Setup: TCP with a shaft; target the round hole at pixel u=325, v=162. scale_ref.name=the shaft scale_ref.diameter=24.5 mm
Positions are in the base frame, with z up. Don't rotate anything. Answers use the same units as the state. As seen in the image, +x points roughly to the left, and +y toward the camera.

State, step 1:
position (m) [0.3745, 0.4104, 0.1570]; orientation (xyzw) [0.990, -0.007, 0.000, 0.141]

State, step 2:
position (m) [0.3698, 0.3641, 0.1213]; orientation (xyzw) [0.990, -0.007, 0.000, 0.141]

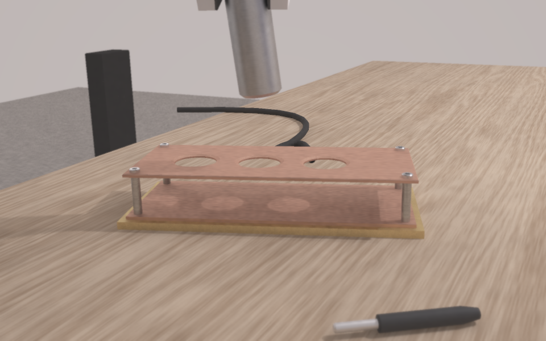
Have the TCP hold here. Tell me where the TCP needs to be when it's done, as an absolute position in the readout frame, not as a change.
[0.3698, 0.3641, 0.1213]
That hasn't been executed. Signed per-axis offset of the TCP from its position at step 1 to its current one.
[-0.0047, -0.0463, -0.0357]
